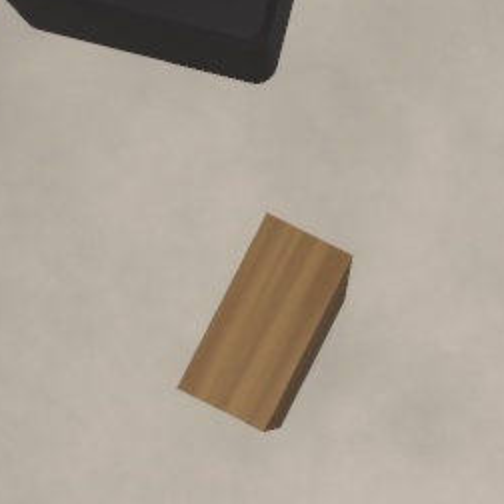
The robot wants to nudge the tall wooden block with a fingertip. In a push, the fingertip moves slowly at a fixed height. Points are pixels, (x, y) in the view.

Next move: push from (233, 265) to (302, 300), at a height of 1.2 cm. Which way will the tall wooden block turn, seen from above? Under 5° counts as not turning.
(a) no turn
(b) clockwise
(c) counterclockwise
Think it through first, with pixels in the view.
In the view, it goes mostly right.
The center of mass is at (274, 337). Projected to the push's height, it's at (280, 346).
The push's line passes above the center of mass.
Pushing right, above the center of mass, turns it clockwise.
Answer: b
